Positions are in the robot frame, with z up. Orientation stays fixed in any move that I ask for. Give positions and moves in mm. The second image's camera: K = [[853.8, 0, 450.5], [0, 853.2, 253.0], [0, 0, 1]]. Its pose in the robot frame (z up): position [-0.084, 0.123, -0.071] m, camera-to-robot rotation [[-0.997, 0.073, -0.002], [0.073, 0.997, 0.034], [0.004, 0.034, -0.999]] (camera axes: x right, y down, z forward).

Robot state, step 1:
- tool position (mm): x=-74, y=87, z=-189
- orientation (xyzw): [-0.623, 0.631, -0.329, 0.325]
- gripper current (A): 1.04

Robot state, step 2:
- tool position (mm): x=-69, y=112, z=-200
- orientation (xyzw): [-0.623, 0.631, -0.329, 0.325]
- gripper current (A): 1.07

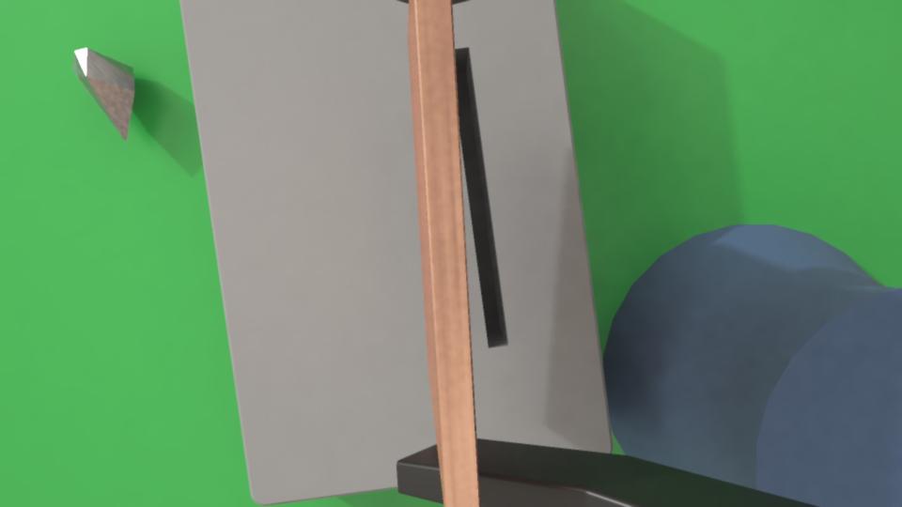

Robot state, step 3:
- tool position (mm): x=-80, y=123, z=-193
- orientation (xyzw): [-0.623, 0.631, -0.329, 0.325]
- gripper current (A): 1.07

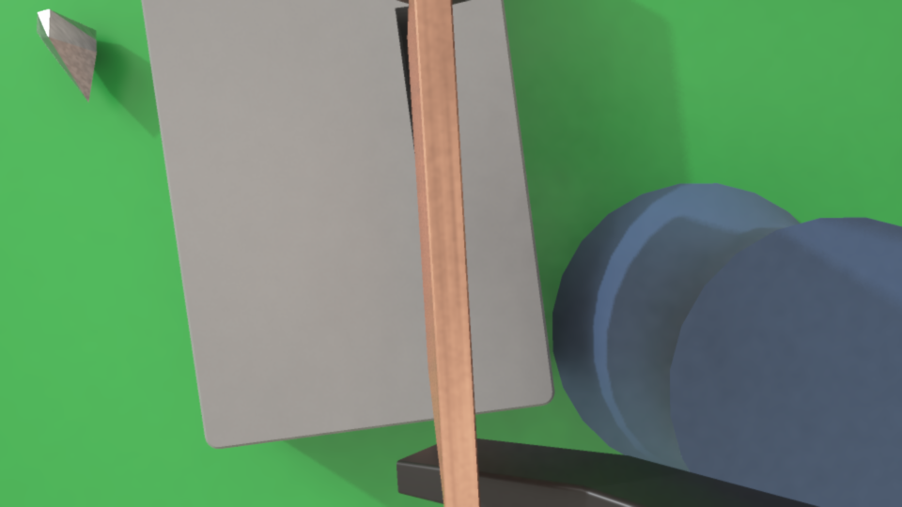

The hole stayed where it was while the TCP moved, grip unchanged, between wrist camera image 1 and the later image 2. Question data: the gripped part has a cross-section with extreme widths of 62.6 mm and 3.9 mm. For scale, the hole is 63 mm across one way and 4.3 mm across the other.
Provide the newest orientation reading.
[-0.623, 0.631, -0.329, 0.325]
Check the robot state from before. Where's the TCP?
x=-80, y=123, z=-193
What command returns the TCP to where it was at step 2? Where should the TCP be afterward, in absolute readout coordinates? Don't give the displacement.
x=-69, y=112, z=-200
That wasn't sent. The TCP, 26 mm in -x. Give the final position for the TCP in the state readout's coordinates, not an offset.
x=-106, y=123, z=-193
